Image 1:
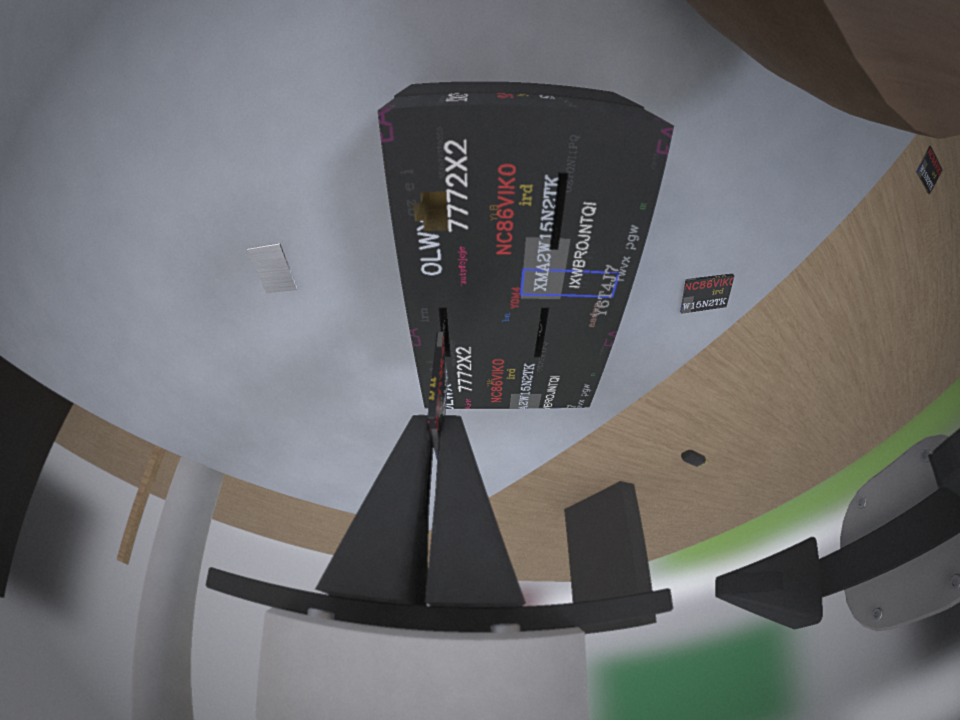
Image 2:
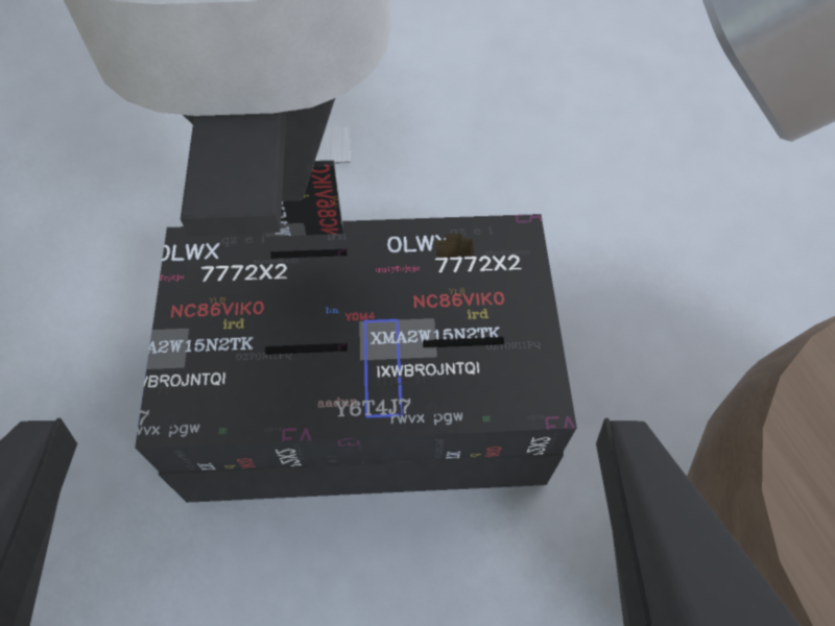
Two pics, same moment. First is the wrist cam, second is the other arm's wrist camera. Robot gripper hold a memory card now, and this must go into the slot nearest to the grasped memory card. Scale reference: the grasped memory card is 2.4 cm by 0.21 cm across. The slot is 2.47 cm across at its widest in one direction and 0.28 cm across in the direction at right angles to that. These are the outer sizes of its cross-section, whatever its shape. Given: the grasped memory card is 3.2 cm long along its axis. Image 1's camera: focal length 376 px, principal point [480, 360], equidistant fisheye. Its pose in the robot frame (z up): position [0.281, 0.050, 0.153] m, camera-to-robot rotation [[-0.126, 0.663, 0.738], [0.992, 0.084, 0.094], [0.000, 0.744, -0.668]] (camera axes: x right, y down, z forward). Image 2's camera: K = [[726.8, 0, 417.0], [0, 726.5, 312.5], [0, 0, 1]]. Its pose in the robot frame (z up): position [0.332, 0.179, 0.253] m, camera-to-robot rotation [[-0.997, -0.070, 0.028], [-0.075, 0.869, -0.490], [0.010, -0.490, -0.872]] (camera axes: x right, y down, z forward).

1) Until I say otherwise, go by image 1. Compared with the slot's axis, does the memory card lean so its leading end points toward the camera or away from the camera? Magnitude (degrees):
0 degrees
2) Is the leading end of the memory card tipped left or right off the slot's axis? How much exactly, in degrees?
0 degrees
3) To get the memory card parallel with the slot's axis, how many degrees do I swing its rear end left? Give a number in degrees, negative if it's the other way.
0
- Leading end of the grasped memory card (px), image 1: [442, 357]
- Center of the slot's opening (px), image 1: [444, 333]
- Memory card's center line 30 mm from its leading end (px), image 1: [436, 434]
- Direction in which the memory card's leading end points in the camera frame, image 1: [0.00, -0.74, 0.67]
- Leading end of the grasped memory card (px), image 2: [304, 232]
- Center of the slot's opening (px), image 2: [308, 253]
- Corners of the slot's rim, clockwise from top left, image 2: [270, 251], [346, 248], [346, 255], [269, 258]
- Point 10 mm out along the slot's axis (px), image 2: [304, 235]
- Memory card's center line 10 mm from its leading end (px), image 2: [300, 213]
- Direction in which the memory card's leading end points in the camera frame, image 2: [-0.01, 0.49, 0.87]
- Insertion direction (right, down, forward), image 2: [-0.01, 0.49, 0.87]
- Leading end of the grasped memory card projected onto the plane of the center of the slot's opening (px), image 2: [309, 253]
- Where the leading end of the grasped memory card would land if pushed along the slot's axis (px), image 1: [444, 333]
